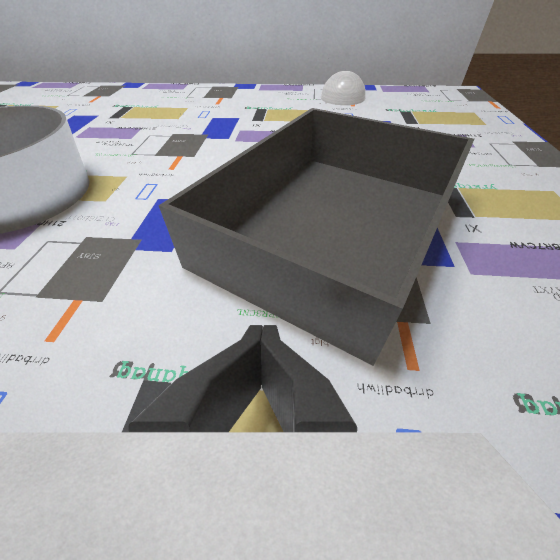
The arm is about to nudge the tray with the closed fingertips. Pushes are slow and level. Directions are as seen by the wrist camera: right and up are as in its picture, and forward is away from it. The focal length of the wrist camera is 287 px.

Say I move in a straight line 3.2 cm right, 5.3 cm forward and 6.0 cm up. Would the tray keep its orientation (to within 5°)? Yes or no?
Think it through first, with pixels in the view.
The push goes from [263, 348] to [315, 239].
In the view, it goes mostly up.
The center of mass is at [332, 210]. Projected to the push's height, it's at [333, 202].
The push's line passes through the center of mass.
Pushing up, through the center of mass, slides it with almost no turn.
Answer: Yes
